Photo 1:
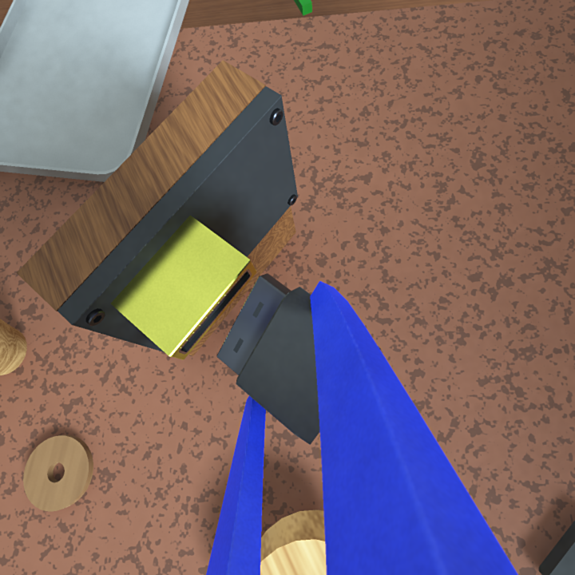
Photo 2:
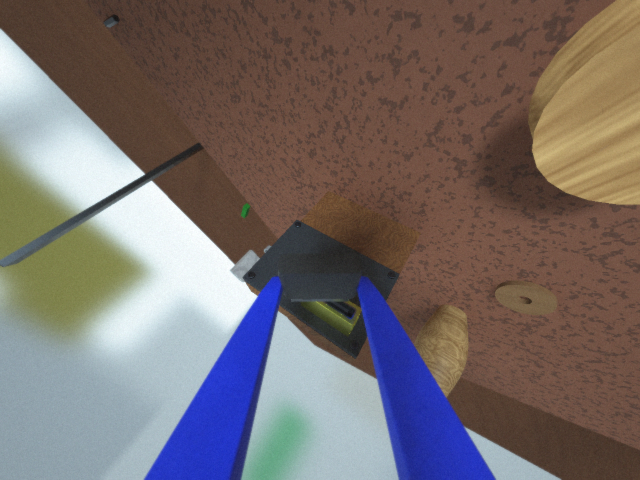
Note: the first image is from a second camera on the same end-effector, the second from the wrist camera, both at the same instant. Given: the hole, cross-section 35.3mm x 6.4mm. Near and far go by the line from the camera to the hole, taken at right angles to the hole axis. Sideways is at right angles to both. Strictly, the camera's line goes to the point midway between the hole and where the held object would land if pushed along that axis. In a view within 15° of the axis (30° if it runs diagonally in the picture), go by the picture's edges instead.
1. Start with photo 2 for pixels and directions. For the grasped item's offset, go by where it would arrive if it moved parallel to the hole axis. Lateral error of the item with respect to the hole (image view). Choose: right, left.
Left

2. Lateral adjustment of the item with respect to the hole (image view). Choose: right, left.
Right

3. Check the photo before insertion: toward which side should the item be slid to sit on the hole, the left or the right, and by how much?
The right, 6.1 mm

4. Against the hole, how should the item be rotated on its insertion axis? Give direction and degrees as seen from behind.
Clockwise 33.7°

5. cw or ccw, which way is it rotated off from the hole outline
ccw

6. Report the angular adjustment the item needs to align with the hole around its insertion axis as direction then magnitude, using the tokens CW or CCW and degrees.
CW 33.7

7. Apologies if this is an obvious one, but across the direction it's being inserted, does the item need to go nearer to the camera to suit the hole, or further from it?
further

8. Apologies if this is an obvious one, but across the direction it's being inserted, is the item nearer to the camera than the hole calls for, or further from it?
nearer

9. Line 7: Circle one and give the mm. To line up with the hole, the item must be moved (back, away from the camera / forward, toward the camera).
Back, away from the camera, 2.7 mm
